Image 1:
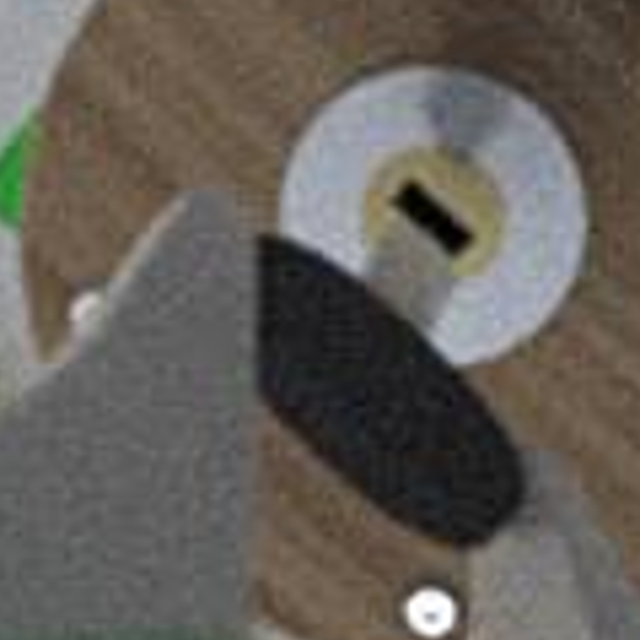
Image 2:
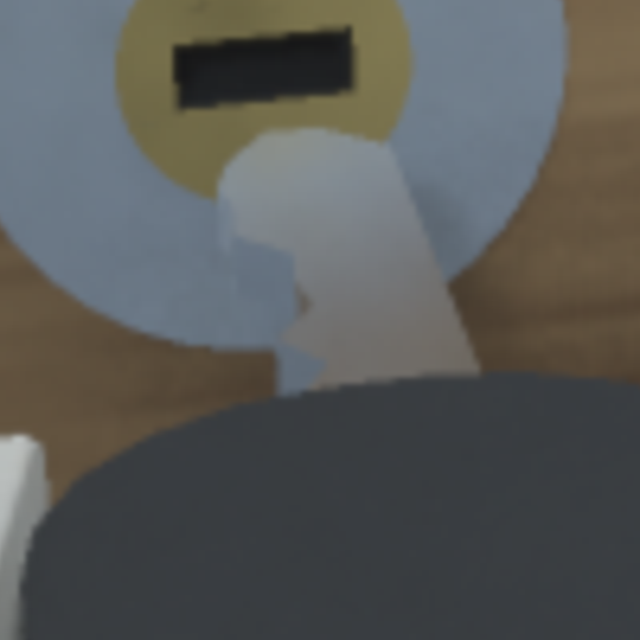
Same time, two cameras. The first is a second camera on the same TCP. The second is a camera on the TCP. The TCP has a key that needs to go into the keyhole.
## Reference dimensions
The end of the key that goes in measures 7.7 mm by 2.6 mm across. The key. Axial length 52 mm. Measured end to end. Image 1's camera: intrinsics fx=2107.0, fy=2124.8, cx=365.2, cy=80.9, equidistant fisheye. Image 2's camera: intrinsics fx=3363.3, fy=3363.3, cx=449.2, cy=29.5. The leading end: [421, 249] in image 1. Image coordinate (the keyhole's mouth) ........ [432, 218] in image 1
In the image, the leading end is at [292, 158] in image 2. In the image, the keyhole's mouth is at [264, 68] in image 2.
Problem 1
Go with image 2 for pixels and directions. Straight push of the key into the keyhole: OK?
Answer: Yes. It's lined up and straight, so slide it straight in.
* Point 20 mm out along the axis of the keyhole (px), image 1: [412, 274]
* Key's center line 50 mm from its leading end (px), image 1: [352, 440]
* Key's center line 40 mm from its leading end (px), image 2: [440, 617]
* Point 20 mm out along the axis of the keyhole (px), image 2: [318, 236]
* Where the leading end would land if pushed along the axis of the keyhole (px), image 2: [263, 68]
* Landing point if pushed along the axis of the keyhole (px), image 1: [432, 219]
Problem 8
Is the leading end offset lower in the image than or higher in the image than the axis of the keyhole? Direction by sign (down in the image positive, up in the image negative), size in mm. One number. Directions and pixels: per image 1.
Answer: 0.0
